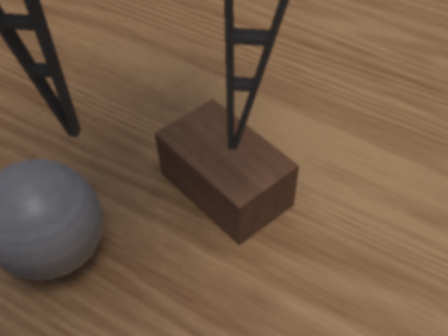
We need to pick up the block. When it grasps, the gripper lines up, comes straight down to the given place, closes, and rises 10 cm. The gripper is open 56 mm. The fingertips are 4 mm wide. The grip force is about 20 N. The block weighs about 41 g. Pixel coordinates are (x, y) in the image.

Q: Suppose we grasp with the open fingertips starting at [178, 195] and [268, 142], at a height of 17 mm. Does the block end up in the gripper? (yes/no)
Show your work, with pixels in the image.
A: Way in: clear.
The fingers overlap it by 13 mm from their tips.
Width at the pads: 36 mm
Once gripped, the pads press on it head-on.
Weight: about 41 g
Center of mass: [225, 170], 1 mm horizontally from the middle of where it's gripped
The pads can hold that.
Answer: yes
